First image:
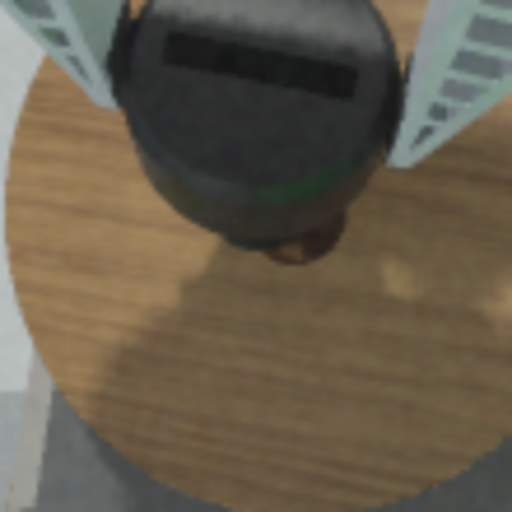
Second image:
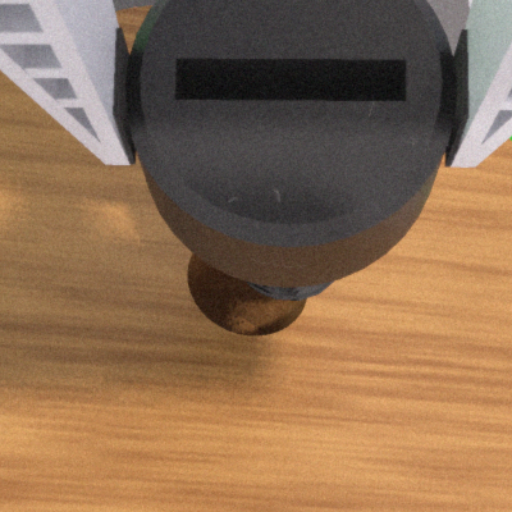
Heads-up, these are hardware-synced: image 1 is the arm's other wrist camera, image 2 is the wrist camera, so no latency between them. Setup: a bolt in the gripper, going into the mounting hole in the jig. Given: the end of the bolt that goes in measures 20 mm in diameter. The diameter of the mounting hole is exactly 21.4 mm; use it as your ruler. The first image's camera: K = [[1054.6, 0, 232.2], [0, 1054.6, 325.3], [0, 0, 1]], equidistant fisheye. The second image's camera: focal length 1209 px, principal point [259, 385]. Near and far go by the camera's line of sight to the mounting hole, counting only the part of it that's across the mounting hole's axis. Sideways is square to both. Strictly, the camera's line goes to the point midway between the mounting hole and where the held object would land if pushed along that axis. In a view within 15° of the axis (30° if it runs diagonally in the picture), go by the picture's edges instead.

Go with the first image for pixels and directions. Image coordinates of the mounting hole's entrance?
[295, 212]
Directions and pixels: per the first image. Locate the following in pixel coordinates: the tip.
[258, 203]
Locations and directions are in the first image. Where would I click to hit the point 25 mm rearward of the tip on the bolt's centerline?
[258, 159]
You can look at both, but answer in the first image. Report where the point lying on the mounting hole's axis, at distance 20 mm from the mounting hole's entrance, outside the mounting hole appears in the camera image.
[268, 202]
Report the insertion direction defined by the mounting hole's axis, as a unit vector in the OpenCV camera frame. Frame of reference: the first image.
[0.30, -0.02, 0.95]
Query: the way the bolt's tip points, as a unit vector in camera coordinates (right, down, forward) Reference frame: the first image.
[0.02, 0.18, 0.98]
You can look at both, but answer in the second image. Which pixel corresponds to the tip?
[288, 244]
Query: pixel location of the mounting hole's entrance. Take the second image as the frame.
[248, 280]
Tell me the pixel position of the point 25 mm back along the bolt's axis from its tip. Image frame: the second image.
[289, 192]
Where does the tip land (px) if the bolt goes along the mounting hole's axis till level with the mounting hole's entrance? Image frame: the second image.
[270, 282]
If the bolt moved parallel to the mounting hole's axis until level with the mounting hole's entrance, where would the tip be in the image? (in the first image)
[276, 209]
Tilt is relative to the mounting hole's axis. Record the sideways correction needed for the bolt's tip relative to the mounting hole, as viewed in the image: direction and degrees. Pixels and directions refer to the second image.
Left, 7°
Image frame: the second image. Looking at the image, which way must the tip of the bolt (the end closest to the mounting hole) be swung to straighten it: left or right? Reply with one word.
left
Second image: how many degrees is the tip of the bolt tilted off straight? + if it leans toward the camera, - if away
-19°
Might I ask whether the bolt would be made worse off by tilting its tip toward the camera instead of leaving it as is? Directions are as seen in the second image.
No
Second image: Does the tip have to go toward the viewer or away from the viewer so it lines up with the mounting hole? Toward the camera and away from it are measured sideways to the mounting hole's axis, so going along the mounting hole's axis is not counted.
Toward
